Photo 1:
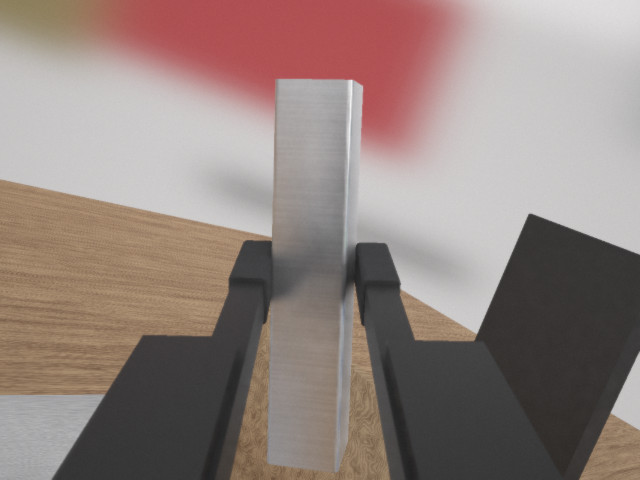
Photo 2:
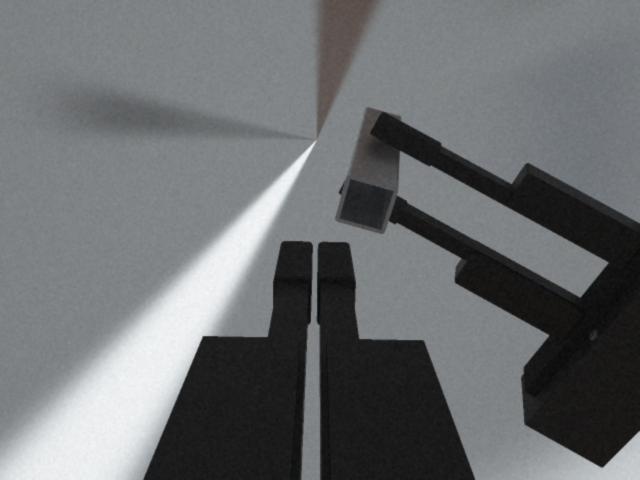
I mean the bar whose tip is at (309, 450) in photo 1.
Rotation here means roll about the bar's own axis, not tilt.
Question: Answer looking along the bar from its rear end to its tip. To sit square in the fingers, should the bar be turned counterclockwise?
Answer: yes
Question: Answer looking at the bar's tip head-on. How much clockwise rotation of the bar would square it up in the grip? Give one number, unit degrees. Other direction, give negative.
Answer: 11.5
